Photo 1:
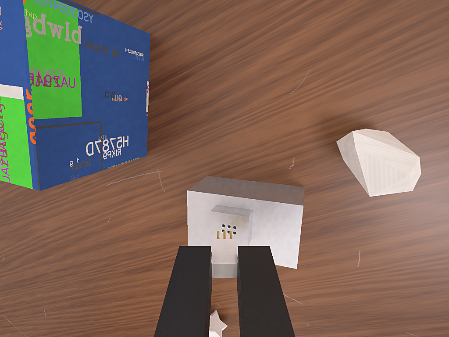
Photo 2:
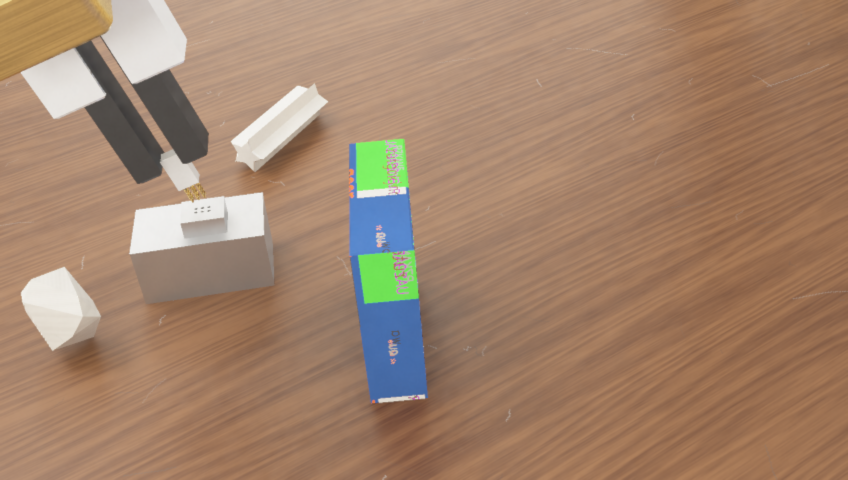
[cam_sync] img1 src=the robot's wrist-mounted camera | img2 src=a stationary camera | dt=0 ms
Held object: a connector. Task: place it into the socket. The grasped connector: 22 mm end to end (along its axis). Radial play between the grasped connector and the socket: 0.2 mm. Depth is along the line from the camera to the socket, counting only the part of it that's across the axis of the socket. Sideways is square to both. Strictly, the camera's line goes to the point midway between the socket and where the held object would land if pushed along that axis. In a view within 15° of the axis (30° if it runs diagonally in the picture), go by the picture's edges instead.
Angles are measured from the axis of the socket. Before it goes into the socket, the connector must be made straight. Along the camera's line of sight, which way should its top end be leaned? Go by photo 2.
Toward the camera
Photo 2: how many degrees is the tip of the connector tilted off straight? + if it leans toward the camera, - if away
+5.9°
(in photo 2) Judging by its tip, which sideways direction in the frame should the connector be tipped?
Left
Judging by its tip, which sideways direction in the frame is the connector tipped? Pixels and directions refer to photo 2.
Right
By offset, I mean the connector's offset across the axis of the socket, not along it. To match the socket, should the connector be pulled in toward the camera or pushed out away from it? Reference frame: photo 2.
Pushed out
